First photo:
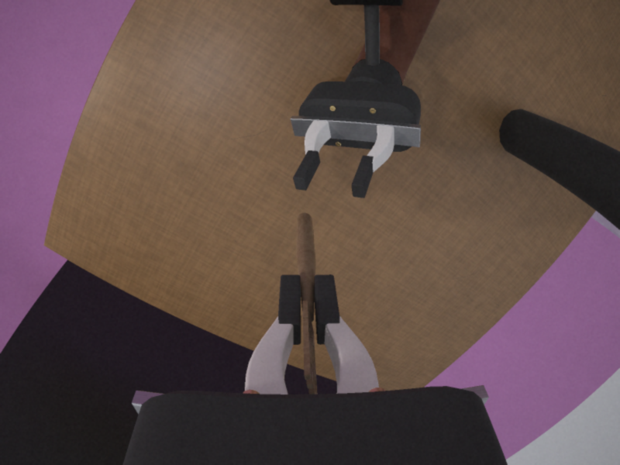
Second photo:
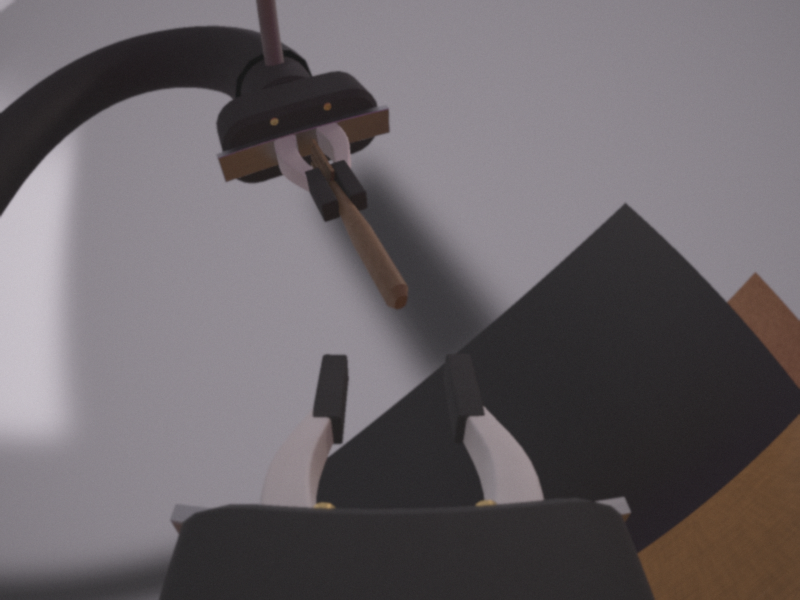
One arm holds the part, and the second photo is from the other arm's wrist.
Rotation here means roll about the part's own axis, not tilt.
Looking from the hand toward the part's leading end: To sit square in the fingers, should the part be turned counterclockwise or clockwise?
clockwise
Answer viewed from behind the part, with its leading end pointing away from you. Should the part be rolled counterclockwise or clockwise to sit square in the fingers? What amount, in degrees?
clockwise, 9 degrees
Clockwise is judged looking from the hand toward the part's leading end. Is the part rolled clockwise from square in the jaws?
no
